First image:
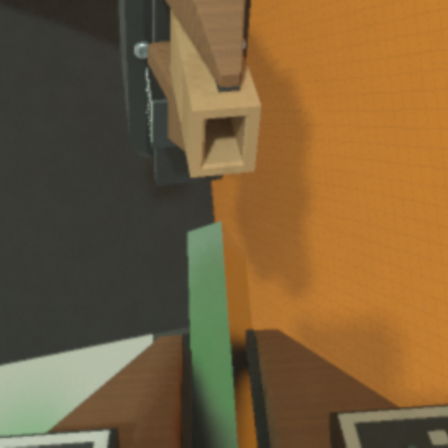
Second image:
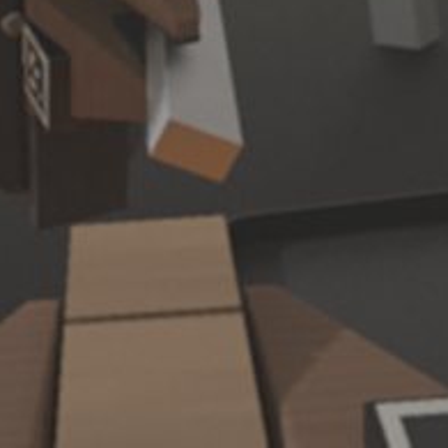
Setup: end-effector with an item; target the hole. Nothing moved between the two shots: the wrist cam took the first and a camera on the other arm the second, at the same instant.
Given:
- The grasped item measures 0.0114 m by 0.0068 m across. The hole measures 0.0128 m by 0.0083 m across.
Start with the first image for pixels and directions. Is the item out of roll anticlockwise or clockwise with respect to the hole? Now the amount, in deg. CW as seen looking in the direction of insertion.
26.7° anticlockwise
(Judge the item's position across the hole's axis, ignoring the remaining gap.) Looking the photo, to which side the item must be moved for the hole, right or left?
Right
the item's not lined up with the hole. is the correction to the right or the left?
to the right
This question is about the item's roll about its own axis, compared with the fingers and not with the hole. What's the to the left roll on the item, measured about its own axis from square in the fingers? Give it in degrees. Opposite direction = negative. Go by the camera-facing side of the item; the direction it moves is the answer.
22.1
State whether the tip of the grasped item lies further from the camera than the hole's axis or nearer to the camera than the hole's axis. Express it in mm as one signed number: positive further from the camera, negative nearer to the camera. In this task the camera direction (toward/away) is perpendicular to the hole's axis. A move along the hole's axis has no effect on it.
6.2
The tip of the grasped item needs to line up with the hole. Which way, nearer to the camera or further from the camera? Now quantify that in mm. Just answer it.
6.2 mm nearer
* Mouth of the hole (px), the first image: (224, 142)
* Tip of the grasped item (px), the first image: (216, 244)
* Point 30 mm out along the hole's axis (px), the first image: (255, 262)
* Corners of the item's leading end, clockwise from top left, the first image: (187, 232), (221, 221), (245, 255), (212, 265)
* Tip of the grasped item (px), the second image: (195, 150)
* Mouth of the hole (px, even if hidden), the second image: (150, 270)
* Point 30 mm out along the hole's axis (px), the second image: (143, 146)
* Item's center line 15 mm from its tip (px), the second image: (189, 91)
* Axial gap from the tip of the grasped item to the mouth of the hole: 19.5 mm
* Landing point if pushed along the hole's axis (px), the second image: (208, 232)
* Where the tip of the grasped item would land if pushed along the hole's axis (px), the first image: (201, 170)
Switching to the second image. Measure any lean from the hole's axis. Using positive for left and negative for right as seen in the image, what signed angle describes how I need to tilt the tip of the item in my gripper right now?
-1.8°
